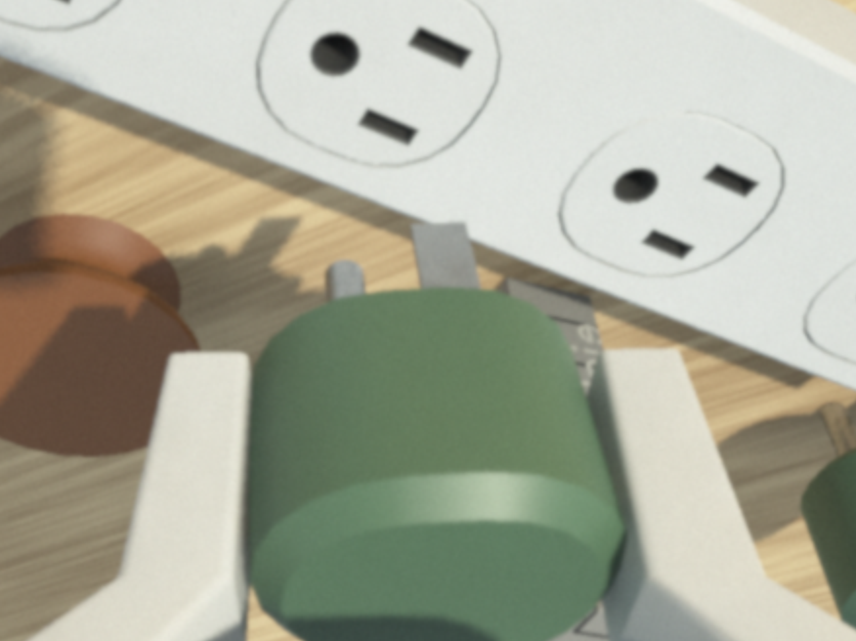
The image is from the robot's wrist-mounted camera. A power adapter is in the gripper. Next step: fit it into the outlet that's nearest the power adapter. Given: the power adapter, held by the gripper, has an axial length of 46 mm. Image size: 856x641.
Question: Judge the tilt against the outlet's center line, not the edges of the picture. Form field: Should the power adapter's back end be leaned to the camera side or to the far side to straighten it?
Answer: The back end should be leaned 2° to the far side.
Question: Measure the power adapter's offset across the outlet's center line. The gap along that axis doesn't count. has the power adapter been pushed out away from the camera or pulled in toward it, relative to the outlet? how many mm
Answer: pushed out away from the camera, 14 mm
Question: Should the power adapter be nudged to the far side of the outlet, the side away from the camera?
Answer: No
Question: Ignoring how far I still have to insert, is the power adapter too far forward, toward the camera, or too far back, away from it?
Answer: It's too far back.
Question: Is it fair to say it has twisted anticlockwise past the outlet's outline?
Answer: Yes
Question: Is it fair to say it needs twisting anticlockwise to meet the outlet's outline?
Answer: No
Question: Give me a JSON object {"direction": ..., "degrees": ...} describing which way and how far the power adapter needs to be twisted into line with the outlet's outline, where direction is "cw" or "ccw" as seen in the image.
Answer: {"direction": "cw", "degrees": 28}
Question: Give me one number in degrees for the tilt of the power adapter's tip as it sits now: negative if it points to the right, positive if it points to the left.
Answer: +3°
